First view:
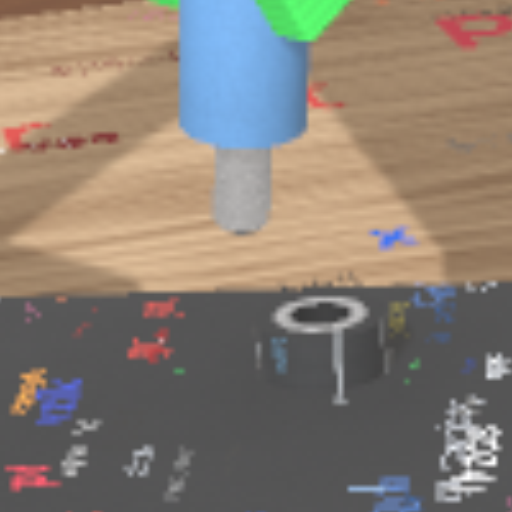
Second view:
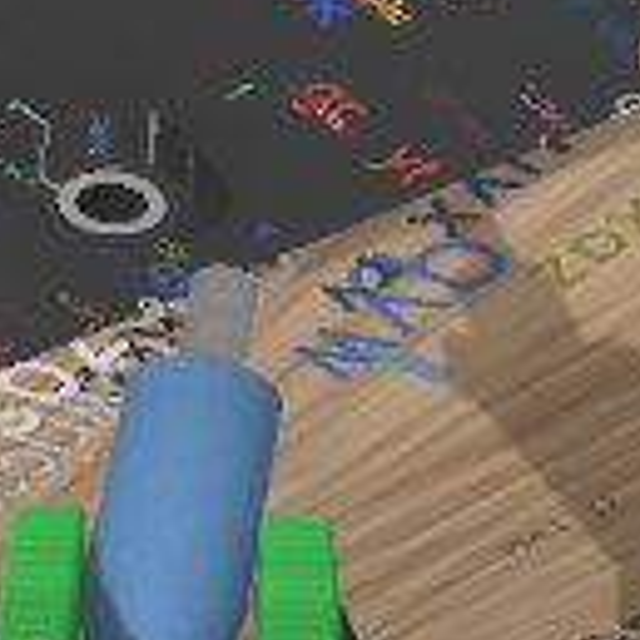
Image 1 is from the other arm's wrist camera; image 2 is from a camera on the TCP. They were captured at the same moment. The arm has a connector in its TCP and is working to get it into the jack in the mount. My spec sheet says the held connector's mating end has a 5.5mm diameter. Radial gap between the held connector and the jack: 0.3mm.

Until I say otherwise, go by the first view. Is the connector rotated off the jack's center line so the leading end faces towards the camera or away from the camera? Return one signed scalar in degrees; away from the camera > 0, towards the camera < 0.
6
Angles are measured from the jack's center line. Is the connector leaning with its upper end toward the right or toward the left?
Its upper end is leaning toward the right.
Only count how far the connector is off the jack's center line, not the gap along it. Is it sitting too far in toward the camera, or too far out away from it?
Too far out away from it
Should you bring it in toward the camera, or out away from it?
In toward the camera
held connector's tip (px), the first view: [241, 226]
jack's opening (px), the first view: [320, 314]
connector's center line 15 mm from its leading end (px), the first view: [244, 84]
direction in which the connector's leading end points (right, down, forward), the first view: [-0.05, 0.90, 0.44]
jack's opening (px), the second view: [111, 203]
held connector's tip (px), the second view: [227, 277]
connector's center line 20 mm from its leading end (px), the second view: [183, 499]
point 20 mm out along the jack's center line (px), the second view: [95, 417]
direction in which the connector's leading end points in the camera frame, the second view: [0.16, -0.87, 0.47]
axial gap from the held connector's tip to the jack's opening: 7 mm
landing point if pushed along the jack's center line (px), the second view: [229, 203]
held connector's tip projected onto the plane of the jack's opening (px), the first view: [246, 294]
